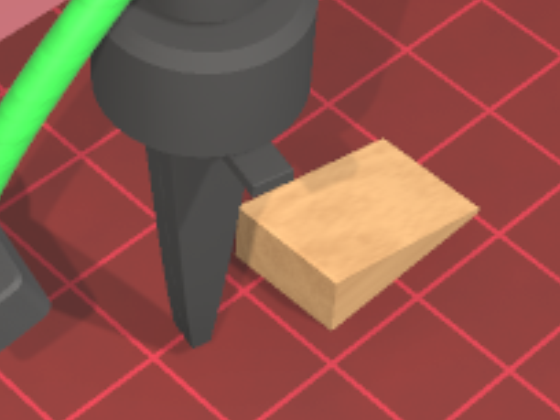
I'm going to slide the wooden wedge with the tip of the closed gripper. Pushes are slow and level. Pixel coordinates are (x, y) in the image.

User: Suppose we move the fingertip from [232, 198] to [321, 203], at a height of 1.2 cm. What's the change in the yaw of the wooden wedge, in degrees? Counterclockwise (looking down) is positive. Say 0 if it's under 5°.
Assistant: -14
